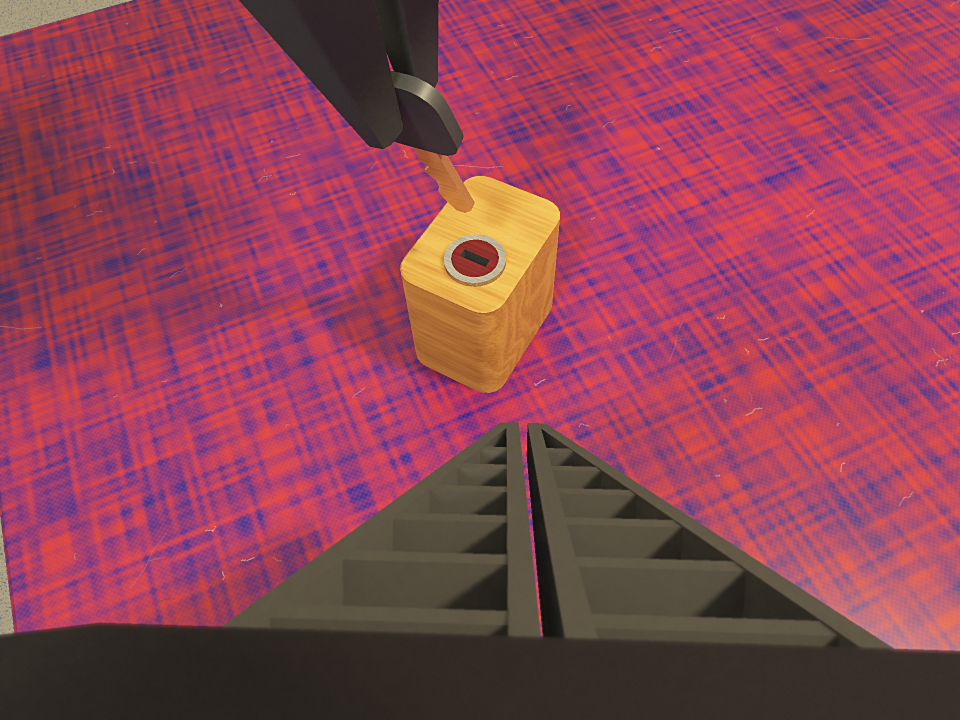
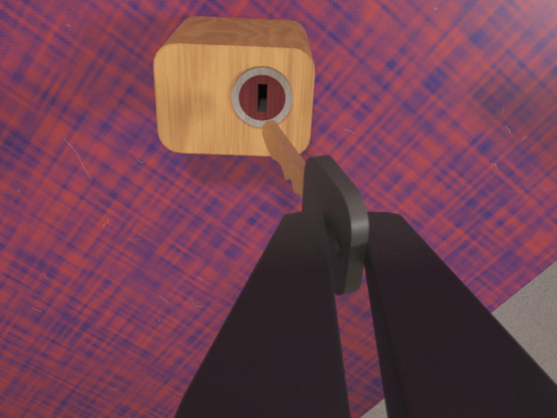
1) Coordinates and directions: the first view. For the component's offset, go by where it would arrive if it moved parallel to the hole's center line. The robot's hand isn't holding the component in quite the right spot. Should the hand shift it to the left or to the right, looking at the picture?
It should shift it to the right.

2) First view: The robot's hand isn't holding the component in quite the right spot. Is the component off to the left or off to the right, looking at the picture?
It's off to the left.

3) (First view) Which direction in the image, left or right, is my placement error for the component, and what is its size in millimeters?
Left, 2.6 mm

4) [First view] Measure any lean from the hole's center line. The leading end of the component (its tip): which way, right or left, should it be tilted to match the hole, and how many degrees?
Left, 15°

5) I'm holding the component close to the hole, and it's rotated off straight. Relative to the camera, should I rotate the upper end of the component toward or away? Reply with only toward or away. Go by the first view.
away
